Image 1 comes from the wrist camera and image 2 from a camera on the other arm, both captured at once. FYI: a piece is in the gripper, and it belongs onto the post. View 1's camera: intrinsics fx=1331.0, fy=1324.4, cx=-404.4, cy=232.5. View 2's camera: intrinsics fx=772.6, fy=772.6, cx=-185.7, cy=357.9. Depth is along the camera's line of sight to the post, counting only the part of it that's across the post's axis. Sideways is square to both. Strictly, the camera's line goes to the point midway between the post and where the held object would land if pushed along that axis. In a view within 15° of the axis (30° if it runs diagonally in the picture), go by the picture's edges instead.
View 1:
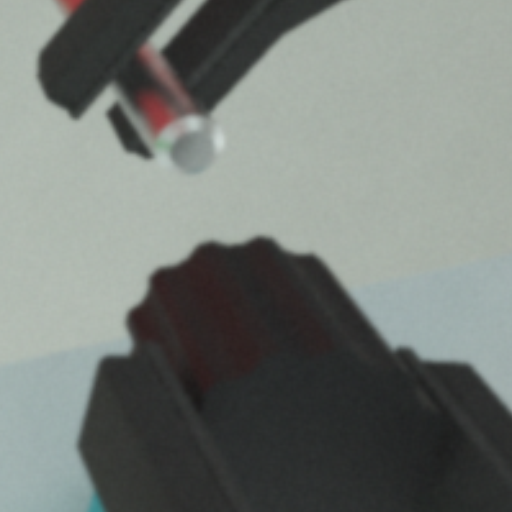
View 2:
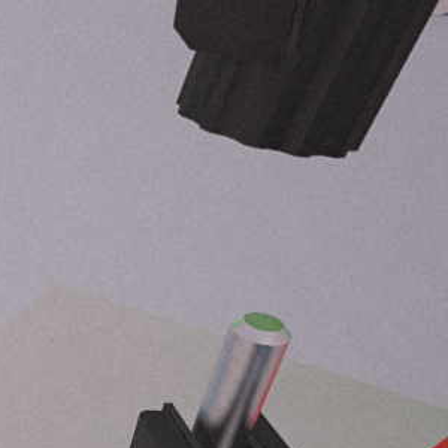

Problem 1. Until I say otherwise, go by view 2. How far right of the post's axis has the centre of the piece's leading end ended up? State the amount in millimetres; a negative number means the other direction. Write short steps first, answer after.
Leading end at (263, 124), post at (263, 321)
Gap along the axis ≈ 19.4 mm
Pushed straight on, it lands at (207, 290)
Its miss has a component of 63.6 px left
Scale that way ≈ 9.91 px/mm
Offset = 63.6 / 9.91 = 6.4 mm
So: -6.4
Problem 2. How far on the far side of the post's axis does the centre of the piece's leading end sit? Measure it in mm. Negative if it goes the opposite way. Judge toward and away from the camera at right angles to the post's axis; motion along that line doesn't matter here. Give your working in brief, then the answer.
View 2: leading end at (263, 124), post at (263, 321)
View 1: leading end at (235, 331), post at (192, 150)
Let g be the gap along the axis, d the offset away from view 2's camera, and s the offset to the right in view 2
s ≈ -6.4 mm
In view 2 it looks 19.0 mm out along the axis: 0.89 g + 0.46 d + 0.02 s = 19.0
In view 1 it looks -5.4 mm across the axis (right is positive): -0.97 d + 0.22 s = -5.4
Solving: g = 19.4 mm, d = 4.1 mm
So: 4.1
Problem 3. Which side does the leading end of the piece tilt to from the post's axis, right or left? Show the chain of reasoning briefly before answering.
Leading end at (263, 124)
10 mm back along its center line: (310, 21)
If it were straight, that would be at (298, 20)
The difference has a component of 11.9 px right
At about 11.95 px/mm, that's 11.9 / 11.95 = 1.0 mm
Its tail end leans asin(1.0 / 10) = 6° that way, so its leading end points left
So: left
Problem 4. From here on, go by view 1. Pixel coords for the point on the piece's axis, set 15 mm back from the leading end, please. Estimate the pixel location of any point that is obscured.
(290, 428)
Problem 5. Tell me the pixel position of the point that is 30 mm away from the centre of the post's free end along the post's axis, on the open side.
(316, 321)
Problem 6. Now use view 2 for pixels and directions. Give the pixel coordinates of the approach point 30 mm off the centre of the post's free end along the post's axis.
(379, 29)
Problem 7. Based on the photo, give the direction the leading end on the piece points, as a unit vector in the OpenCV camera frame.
[-0.10, 0.80, 0.59]
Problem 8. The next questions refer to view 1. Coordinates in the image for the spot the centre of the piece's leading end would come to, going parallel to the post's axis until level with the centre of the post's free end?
(168, 223)
